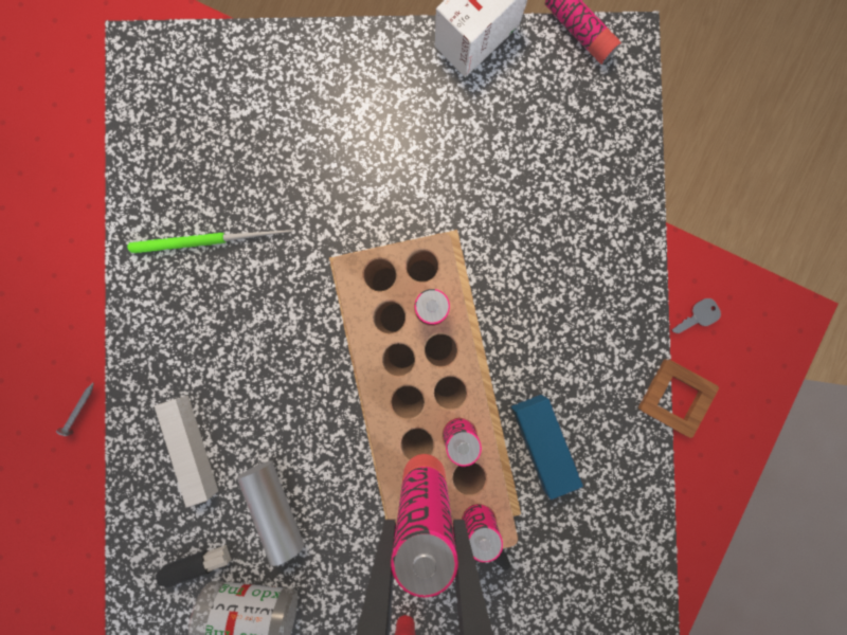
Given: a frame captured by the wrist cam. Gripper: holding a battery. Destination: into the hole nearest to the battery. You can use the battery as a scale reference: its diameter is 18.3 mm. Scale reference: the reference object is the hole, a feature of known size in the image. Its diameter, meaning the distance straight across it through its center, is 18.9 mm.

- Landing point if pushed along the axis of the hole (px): (424,438)
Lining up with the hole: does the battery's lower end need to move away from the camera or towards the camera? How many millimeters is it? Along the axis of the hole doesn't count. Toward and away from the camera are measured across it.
Away, 3.9 mm
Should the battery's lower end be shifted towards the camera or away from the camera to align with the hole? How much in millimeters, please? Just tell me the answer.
Away, 3.9 mm
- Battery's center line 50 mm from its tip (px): (424,535)
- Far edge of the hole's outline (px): (416,461)
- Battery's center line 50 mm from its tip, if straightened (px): (424,535)
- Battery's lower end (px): (424,474)
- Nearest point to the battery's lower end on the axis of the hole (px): (415,483)
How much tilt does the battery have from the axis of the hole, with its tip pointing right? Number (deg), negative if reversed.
0
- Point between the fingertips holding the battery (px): (424,529)
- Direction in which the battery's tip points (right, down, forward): [0.00, 0.02, 1.00]
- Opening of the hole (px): (417,445)
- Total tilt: 0°
